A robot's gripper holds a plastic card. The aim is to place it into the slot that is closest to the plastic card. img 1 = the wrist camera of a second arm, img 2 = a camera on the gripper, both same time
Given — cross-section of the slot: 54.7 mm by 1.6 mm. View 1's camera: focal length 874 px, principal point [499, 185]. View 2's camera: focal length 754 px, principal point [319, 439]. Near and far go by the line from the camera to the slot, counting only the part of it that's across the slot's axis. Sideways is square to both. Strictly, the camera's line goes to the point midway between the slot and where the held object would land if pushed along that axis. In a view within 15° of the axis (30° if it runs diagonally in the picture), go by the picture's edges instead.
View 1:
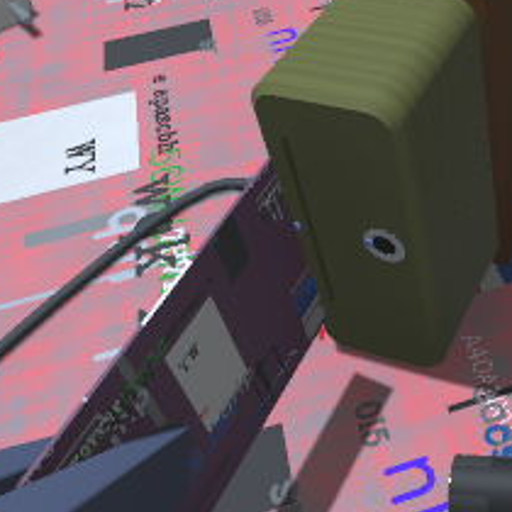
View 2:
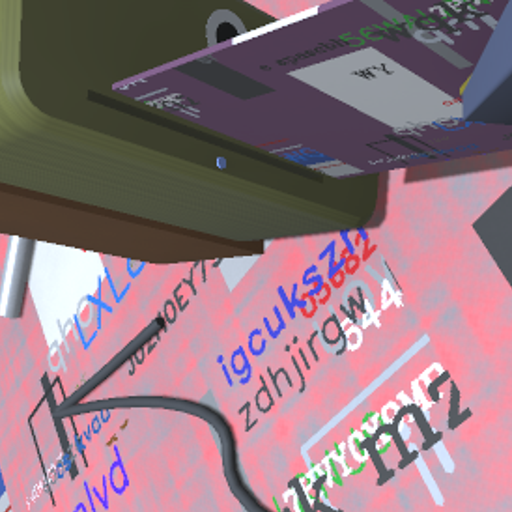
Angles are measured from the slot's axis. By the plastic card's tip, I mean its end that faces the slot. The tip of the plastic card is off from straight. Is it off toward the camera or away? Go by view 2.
toward
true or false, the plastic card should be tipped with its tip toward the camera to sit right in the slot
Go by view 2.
false
